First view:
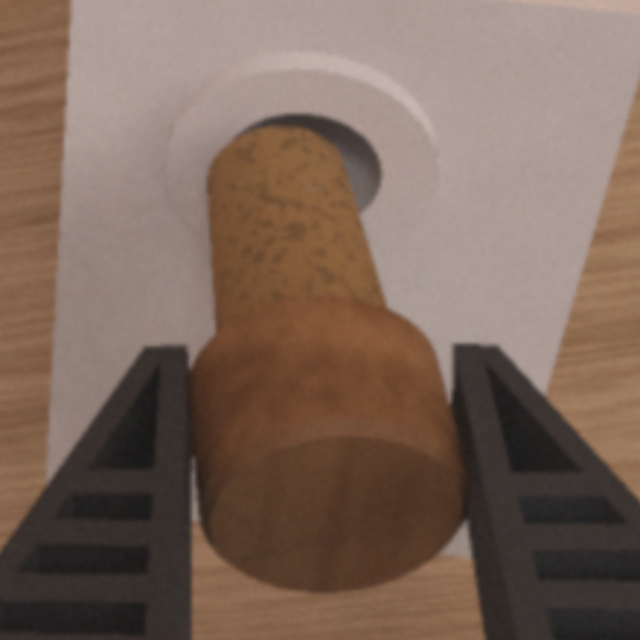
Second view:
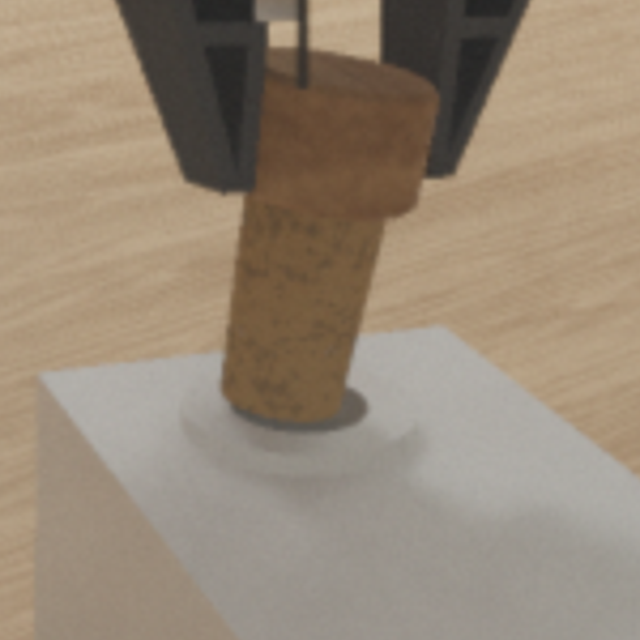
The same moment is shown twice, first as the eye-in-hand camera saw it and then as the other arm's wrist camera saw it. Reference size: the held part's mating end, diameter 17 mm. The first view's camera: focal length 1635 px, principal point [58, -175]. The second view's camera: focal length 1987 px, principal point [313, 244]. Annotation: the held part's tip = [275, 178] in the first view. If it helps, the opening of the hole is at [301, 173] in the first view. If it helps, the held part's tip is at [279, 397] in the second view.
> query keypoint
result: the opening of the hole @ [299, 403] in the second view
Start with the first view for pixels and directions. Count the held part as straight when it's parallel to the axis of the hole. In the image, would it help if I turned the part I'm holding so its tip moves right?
Yes

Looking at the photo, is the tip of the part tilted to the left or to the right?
To the left.

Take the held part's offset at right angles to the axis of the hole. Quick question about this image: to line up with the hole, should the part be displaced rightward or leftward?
It should be displaced rightward.

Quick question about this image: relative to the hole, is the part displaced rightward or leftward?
It's displaced leftward.
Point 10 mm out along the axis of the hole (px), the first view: [301, 241]
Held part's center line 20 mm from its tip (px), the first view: [301, 323]
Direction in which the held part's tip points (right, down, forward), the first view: [-0.01, -0.53, 0.85]
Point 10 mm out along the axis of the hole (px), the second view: [303, 328]
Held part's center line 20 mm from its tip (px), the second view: [308, 242]
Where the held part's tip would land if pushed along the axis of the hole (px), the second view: [279, 406]
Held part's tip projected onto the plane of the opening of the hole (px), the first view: [275, 170]

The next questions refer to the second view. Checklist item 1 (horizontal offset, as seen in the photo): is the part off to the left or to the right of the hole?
Left

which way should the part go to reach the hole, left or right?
right
